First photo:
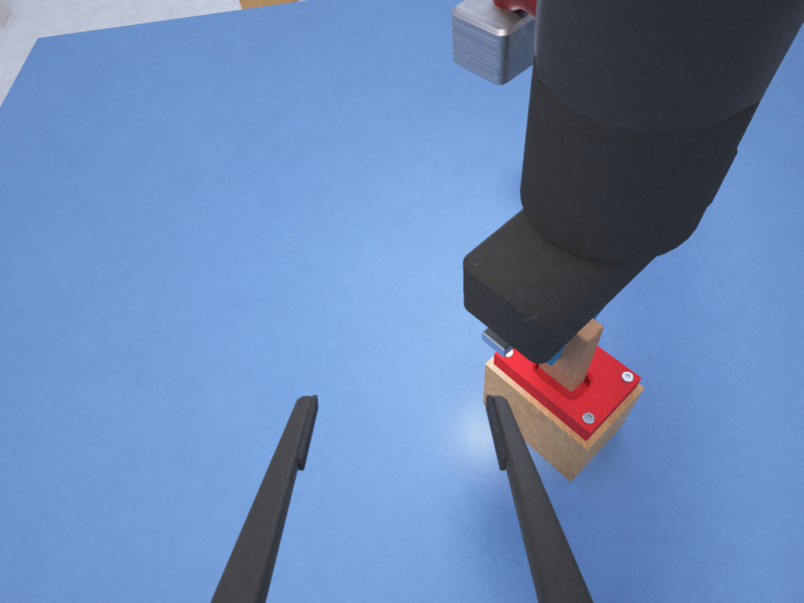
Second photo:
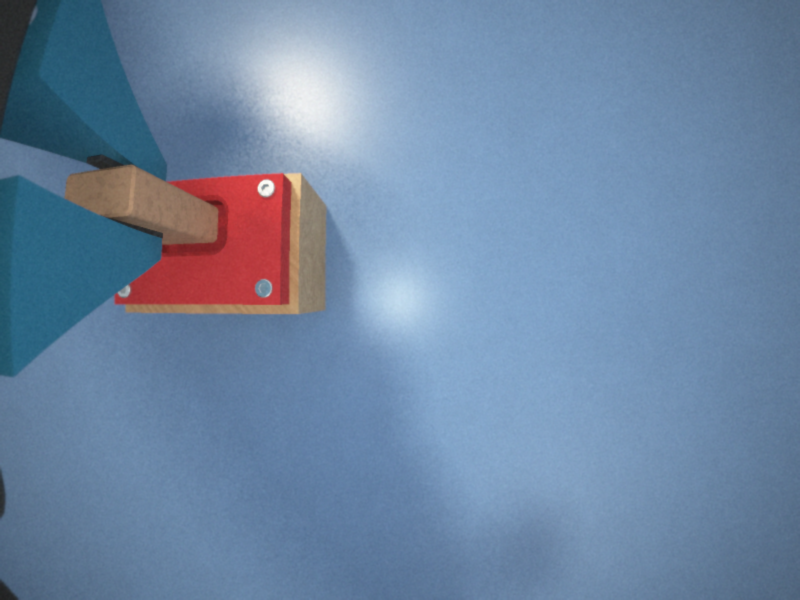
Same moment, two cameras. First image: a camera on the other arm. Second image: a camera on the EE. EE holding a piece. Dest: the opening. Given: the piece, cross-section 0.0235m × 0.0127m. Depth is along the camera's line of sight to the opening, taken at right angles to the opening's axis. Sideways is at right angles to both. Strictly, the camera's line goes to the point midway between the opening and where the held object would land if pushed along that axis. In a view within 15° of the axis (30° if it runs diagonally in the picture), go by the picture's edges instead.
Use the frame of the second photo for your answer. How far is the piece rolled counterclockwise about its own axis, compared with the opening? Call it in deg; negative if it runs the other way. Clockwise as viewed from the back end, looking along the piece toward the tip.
0
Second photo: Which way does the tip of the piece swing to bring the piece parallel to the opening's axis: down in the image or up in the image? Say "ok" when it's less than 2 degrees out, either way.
ok
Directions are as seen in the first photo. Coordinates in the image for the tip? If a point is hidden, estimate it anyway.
(561,372)
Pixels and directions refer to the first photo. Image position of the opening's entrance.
(562,373)
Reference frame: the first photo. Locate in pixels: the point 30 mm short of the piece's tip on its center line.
(569,346)
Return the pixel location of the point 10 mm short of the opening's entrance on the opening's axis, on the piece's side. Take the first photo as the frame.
(565,365)
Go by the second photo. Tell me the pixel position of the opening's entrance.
(186,226)
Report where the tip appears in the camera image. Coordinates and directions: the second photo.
(188,226)
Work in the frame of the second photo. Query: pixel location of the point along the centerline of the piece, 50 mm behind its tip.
(107,197)
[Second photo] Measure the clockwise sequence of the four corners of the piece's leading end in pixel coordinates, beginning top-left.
(163,212), (217,209), (215,240), (162,242)
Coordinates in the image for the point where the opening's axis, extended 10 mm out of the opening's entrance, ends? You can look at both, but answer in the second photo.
(174,221)
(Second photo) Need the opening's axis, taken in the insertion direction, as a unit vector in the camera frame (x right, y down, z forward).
[0.00, 0.00, 1.00]
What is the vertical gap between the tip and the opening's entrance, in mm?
0.2 mm
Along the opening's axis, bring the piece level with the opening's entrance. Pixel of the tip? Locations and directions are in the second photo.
(189,226)
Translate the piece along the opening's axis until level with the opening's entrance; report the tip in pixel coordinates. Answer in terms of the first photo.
(561,372)
